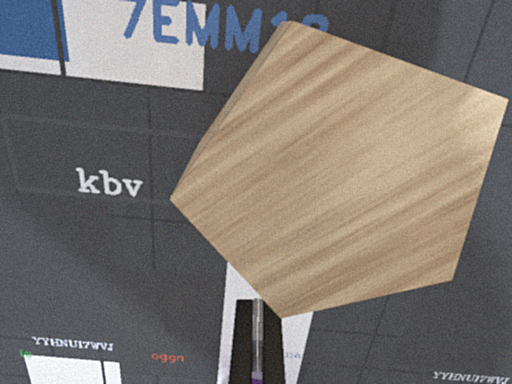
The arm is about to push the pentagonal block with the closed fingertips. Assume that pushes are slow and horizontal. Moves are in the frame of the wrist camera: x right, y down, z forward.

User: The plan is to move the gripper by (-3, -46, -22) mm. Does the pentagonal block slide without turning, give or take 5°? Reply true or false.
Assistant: false
